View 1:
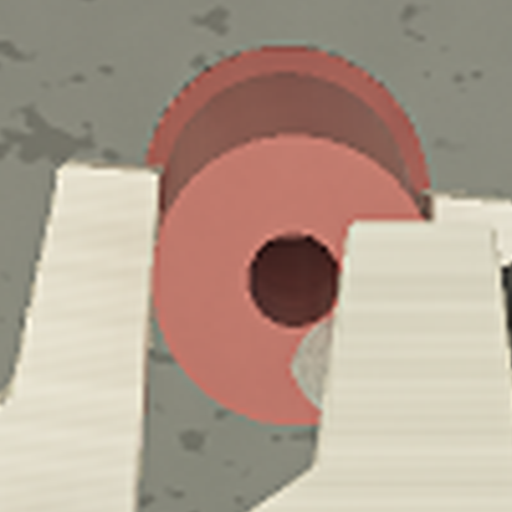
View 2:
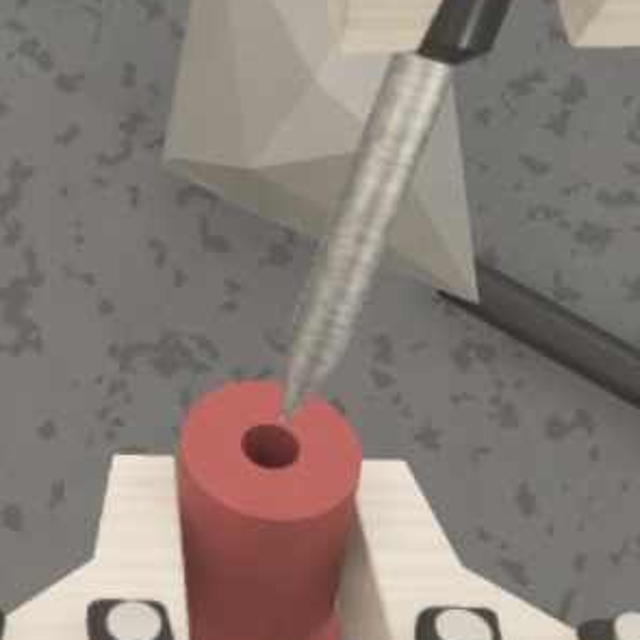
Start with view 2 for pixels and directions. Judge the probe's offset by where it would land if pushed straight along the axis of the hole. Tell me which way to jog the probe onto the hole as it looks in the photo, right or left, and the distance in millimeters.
Left, 1.0 millimeters
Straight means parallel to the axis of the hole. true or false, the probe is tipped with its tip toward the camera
true
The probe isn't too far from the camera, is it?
No, it isn't.
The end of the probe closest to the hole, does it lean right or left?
It leans left.
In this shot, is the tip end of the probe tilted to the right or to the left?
It's tilted to the left.
